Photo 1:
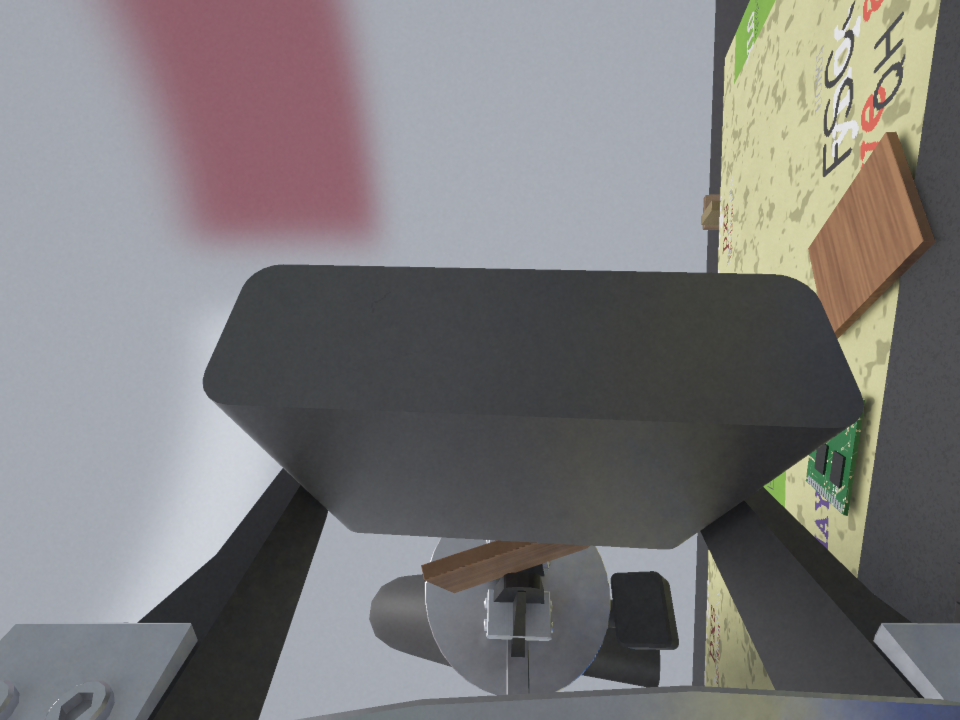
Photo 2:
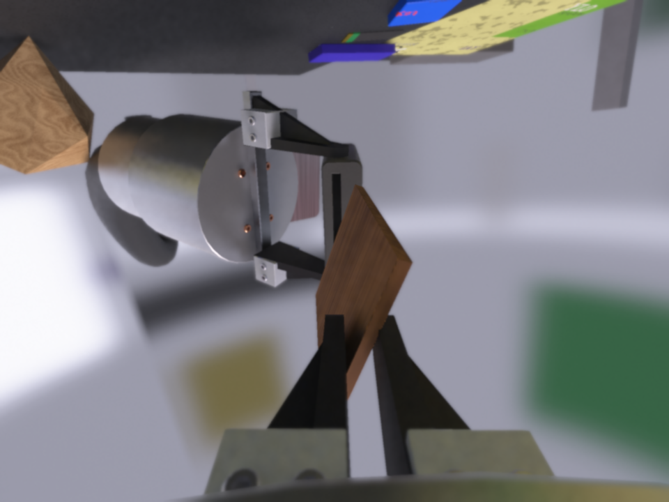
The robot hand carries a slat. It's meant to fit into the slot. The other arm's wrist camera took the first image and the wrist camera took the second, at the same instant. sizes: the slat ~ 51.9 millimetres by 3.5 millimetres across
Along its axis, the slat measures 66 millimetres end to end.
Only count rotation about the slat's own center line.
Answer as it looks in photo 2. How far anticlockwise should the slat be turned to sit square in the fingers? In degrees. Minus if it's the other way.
19
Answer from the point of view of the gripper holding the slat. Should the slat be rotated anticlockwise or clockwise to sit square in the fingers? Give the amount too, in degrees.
anticlockwise, 19 degrees
